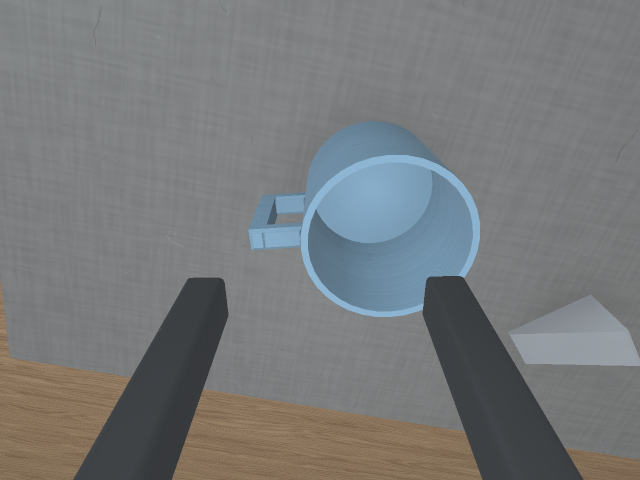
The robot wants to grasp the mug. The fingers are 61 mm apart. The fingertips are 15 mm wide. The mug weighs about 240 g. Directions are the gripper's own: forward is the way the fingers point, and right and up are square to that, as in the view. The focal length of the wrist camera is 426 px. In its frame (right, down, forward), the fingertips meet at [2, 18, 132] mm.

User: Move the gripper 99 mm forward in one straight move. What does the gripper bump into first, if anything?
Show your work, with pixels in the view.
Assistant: Path of the gripper's tip: [325, 297] to [324, 193]
Height above the table: 164 mm to 65 mm
Nothing is in the way.
Answer: Nothing

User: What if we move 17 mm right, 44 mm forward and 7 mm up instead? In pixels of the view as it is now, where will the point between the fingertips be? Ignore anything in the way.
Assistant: [367, 221]

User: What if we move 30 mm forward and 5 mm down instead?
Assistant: [324, 265]

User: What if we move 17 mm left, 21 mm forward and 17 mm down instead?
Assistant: [279, 305]

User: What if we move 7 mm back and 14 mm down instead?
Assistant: [325, 349]

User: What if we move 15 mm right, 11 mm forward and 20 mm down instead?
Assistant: [366, 328]

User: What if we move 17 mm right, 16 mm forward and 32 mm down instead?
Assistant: [370, 346]

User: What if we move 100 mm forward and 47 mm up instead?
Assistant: [323, 99]
